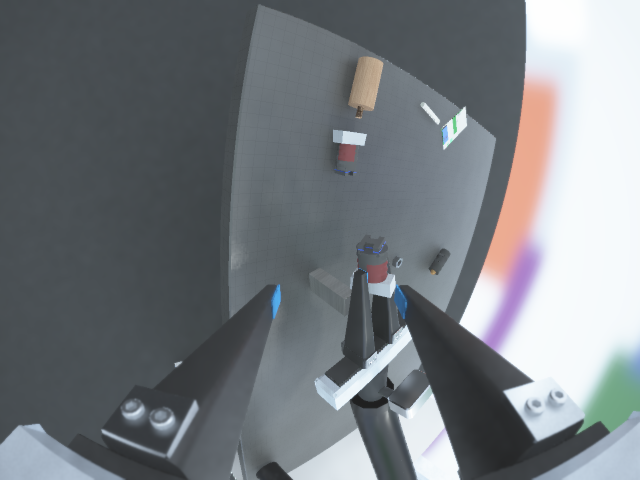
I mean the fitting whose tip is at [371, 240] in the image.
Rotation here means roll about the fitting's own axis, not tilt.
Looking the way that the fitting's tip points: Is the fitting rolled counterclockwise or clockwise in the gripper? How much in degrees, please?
20 deg clockwise
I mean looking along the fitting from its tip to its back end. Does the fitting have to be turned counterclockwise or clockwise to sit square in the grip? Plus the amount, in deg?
20 deg clockwise
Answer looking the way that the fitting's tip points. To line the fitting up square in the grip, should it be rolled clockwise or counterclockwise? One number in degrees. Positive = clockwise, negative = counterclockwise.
-20
